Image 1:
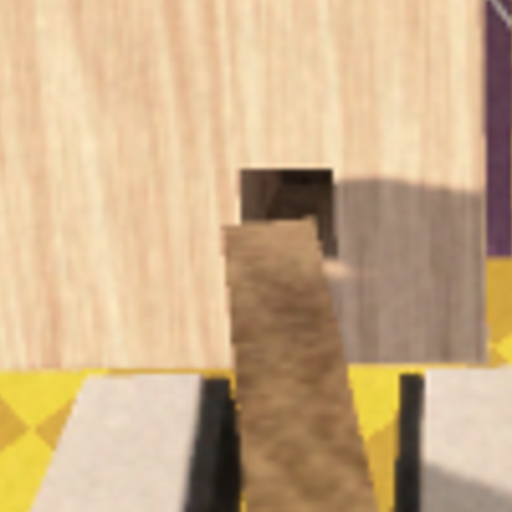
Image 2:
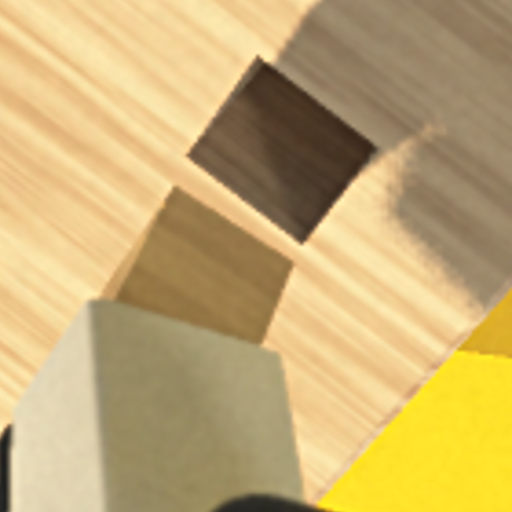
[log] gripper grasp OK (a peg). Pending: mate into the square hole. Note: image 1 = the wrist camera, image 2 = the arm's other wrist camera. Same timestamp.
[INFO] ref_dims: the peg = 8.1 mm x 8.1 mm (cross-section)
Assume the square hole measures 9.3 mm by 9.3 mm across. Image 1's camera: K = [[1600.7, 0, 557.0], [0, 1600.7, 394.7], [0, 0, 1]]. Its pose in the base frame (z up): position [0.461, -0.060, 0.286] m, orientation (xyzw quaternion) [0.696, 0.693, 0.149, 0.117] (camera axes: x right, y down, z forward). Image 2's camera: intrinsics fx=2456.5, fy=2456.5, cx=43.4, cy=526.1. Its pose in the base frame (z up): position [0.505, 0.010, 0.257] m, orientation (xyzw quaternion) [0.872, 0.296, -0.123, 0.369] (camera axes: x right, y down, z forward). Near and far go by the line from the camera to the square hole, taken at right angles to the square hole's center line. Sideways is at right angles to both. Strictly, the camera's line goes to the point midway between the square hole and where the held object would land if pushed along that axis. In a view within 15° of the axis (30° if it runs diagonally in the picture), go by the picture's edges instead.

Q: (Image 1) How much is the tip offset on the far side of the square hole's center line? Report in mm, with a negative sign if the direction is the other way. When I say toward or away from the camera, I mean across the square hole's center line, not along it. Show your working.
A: Image 1: tip at (271, 261), square hole at (288, 214)
Image 2: tip at (200, 271), square hole at (280, 152)
Let g be the gap along the axis, d the offset away from image 1's camera, and s the offset to the right in image 1
s ≈ 0.3 mm
In image 1 it looks 4.5 mm out along the axis: 0.29 g + 0.96 d = 4.5
In image 2 it looks 8.1 mm out along the axis: 0.58 g + 0.33 d - 0.75 s = 8.1
Solving: g = 14.1 mm, d = 0.4 mm
Answer: 0.4
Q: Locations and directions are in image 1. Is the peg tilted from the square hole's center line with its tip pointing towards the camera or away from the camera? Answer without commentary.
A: Towards
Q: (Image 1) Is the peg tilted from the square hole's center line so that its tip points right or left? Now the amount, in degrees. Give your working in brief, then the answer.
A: Tip at (271, 261)
30 mm back along its center line: (295, 419)
If it were straight, that would be at (221, 381)
The difference has a component of 83.1 px right
At about 13.74 px/mm, that's 83.1 / 13.74 = 6.0 mm
Its tail end leans asin(6.0 / 30) = 12° that way, so its tip points left
Answer: 12 degrees left
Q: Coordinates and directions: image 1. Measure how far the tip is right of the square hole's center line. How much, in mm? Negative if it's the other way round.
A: 0.3
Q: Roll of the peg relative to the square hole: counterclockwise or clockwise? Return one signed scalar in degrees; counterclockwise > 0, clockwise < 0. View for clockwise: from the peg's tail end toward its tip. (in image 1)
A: 1
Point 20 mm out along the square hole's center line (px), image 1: (262, 275)
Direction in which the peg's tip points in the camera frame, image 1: [-0.21, -0.46, 0.86]
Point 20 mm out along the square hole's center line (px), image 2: (149, 318)
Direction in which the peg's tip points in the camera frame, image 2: [0.26, -0.53, 0.80]
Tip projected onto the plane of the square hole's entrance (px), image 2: (288, 158)
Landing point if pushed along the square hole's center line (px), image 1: (288, 220)
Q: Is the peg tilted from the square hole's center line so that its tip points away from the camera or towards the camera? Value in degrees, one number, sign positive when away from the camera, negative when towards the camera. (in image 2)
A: 10
